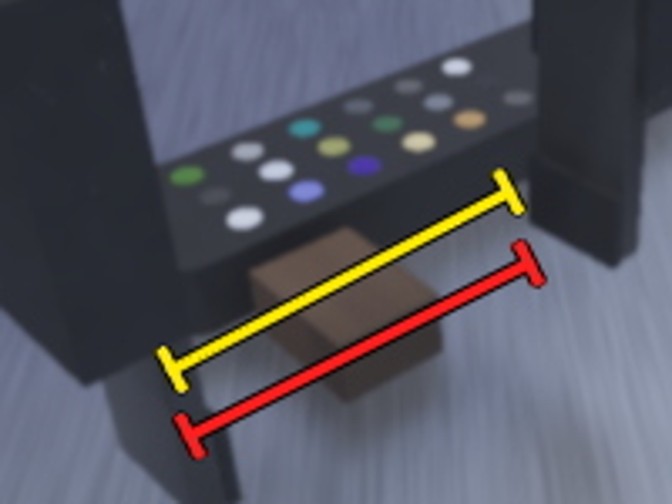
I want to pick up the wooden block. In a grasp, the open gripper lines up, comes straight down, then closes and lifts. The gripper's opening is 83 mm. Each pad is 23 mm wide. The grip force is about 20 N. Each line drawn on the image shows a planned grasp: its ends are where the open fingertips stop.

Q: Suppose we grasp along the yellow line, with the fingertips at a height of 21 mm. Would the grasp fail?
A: Yes.
